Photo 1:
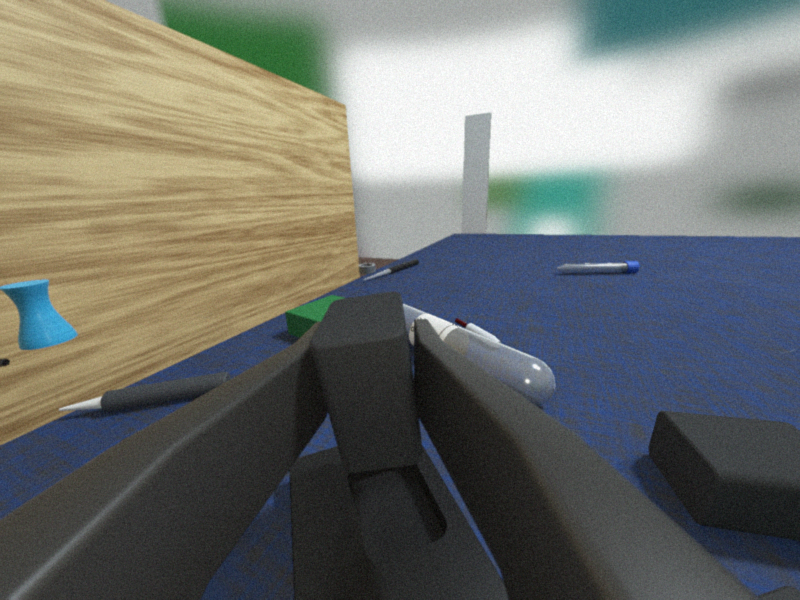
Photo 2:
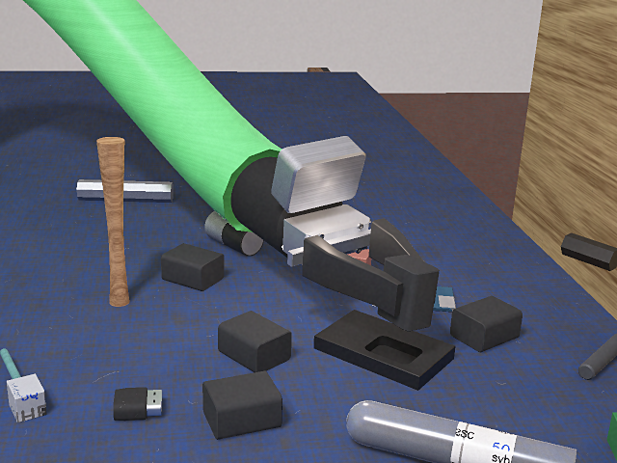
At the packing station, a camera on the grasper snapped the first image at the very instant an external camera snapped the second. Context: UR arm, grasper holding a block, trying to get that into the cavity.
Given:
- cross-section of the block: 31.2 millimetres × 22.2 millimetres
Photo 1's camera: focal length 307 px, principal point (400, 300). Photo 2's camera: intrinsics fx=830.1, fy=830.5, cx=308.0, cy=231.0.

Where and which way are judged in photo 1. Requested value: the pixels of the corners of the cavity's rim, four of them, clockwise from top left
(345, 469), (408, 448), (453, 533), (370, 570)
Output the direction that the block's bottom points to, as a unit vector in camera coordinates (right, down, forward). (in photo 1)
[0.14, 0.93, 0.35]
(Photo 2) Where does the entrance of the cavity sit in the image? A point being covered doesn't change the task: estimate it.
(393, 349)
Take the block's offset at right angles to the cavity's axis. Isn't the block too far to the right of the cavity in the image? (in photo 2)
Yes
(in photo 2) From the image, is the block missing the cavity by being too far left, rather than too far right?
No
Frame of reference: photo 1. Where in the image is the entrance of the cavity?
(393, 497)
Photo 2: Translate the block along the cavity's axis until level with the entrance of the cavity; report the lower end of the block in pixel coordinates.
(400, 352)
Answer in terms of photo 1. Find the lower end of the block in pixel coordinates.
(384, 426)
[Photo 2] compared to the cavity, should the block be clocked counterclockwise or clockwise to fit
counterclockwise
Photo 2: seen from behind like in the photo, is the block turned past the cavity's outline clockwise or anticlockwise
clockwise
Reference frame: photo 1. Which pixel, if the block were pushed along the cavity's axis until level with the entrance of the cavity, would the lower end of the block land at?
(387, 484)
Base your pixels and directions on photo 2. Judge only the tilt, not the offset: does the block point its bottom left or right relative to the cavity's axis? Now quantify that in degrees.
Left, 3.1°
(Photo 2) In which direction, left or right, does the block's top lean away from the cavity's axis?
Right
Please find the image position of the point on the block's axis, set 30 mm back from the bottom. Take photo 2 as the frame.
(410, 276)
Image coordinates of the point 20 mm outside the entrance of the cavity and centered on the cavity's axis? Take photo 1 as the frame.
(390, 448)
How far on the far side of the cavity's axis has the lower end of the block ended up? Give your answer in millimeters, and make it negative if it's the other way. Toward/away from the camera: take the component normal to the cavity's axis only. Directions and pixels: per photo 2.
-2.4
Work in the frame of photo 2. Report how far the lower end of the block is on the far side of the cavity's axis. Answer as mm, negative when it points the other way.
-2.4
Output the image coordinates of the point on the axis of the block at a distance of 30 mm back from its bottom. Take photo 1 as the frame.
(367, 341)
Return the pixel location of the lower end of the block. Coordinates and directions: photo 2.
(403, 320)
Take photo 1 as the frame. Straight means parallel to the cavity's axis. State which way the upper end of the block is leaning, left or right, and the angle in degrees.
Left, 6.1 degrees
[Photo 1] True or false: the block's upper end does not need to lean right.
false
